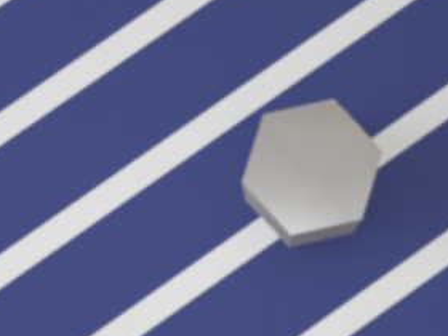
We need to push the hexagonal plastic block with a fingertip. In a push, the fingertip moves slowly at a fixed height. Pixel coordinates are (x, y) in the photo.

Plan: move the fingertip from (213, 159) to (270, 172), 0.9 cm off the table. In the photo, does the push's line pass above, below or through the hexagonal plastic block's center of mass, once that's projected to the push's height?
Through it

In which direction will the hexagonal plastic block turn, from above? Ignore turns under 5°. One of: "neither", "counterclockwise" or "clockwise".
neither
